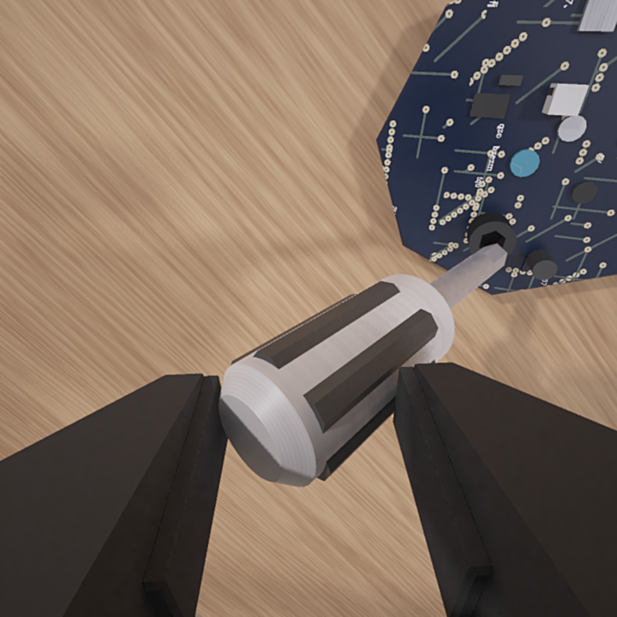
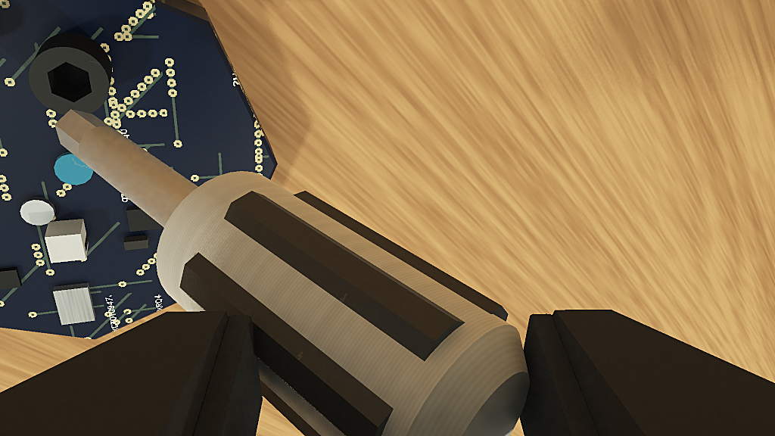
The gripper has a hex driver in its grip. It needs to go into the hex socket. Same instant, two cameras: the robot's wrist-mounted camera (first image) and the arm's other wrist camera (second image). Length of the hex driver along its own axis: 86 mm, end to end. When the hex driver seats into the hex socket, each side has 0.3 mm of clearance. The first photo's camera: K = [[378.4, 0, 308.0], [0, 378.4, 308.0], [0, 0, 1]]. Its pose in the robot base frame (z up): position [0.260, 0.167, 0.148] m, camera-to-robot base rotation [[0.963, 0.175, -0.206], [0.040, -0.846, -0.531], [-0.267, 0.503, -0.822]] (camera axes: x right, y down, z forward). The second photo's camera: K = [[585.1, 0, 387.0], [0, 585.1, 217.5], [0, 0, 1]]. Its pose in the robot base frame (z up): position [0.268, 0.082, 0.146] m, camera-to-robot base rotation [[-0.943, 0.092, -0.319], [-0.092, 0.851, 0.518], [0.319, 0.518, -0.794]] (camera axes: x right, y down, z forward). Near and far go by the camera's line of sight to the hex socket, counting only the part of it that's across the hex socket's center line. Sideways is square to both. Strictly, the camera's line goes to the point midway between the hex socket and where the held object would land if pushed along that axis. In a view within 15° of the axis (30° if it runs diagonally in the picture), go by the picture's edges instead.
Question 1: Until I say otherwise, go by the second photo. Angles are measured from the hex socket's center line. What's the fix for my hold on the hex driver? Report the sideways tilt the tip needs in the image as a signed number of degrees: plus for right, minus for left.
25.4°
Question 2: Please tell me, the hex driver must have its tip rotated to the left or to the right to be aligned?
To the right.
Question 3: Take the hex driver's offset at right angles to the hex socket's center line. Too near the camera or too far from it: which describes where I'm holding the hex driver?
Too far from it.
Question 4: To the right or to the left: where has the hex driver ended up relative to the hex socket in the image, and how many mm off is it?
To the right, 2.9 mm
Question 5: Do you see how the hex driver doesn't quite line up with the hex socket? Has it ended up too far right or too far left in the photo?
It's ended up too far right.
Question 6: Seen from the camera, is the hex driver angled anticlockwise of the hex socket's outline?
Yes
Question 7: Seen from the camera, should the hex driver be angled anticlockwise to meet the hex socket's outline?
No
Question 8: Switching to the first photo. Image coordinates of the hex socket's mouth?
(492, 242)
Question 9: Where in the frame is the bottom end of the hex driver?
(494, 255)
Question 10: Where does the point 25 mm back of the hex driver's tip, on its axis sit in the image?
(453, 285)
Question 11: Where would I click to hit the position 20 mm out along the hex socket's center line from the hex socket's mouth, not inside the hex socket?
(501, 269)
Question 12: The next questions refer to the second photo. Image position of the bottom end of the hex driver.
(75, 128)
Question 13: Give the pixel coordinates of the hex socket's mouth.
(69, 82)
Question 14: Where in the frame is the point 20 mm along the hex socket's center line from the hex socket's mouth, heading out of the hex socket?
(56, 123)
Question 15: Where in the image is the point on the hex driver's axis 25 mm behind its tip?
(147, 182)
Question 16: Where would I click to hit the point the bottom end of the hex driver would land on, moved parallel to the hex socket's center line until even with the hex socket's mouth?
(84, 93)
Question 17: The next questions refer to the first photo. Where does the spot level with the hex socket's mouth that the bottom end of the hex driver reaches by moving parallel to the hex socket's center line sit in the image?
(487, 234)
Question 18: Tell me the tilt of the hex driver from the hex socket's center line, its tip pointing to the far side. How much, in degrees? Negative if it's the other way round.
15.3
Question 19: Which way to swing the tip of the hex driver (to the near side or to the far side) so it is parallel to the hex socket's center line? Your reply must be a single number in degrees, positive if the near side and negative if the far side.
15.3
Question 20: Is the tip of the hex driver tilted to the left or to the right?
The tip is tilted to the right.
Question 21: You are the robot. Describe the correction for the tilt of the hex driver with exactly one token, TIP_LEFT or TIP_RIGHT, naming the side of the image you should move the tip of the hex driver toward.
TIP_LEFT
